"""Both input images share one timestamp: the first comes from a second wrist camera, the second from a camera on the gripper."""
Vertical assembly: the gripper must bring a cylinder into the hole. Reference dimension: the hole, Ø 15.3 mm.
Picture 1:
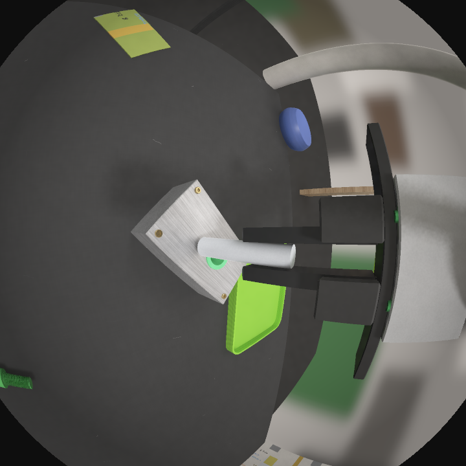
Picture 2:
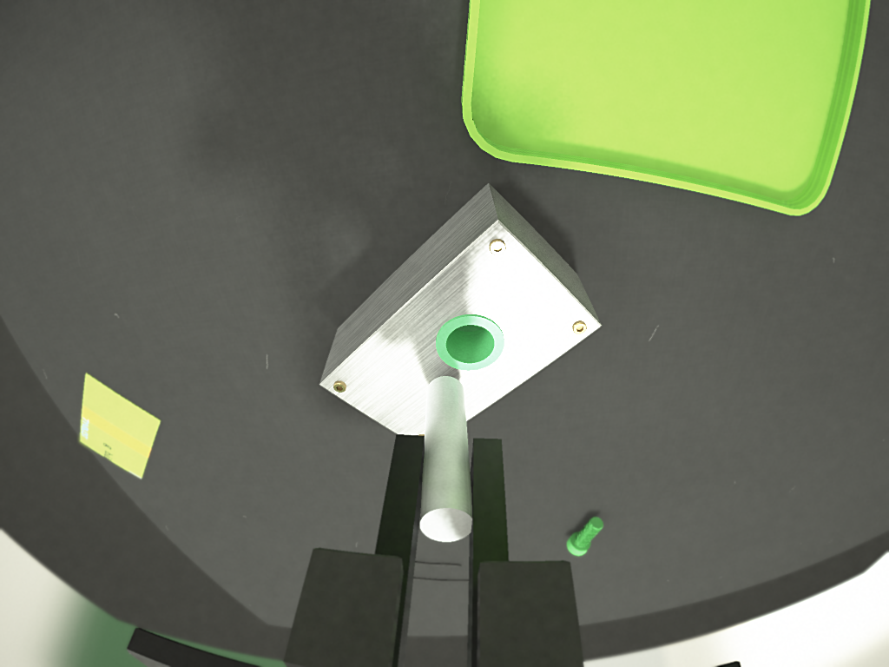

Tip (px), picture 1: [203, 246]
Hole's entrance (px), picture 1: [218, 255]
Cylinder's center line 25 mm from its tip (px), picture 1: [237, 250]
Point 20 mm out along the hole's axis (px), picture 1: [239, 258]
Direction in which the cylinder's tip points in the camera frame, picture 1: [-0.85, -0.05, 0.53]
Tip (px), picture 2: [445, 391]
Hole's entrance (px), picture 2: [470, 344]
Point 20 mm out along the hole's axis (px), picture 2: [472, 388]
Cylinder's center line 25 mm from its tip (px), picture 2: [446, 439]
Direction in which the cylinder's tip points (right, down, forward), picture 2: [0.00, -0.43, 0.90]
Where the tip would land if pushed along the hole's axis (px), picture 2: [445, 383]
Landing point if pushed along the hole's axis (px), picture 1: [200, 246]

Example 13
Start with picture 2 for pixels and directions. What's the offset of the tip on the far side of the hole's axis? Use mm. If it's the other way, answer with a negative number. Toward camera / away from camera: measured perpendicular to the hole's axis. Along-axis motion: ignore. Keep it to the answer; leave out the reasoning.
+16

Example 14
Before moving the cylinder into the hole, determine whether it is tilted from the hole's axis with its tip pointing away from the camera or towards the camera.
Away
